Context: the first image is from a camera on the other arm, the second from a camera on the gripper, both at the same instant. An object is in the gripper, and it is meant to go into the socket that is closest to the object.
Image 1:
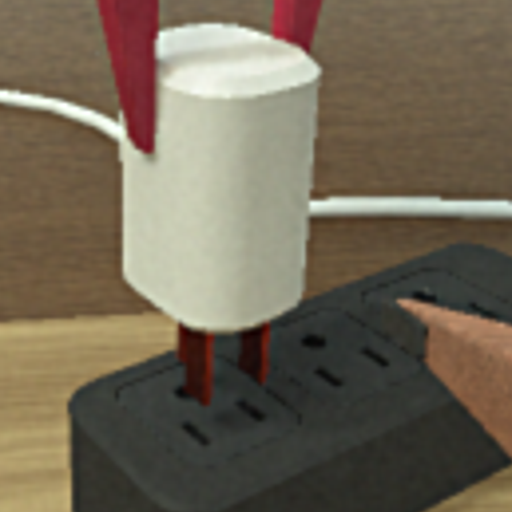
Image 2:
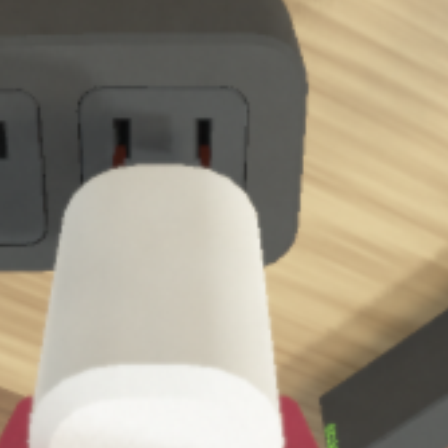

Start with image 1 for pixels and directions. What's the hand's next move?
It's lined up and straight, so slide it straight in.
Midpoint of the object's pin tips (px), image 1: (208, 373)
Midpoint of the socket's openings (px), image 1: (207, 406)
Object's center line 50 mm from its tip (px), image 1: (216, 126)
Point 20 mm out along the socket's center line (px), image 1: (210, 318)
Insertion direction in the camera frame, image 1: [0.02, 0.90, 0.44]
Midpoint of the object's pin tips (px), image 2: (162, 192)
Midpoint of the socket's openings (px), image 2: (163, 168)
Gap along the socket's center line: 7.6 mm
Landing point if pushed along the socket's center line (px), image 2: (162, 169)
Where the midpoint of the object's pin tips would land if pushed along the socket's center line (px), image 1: (206, 406)
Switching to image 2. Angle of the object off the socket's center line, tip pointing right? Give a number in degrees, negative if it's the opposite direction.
0
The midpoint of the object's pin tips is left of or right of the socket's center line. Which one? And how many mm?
Left, 0.1 mm
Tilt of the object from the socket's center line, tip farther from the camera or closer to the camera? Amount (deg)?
0 deg
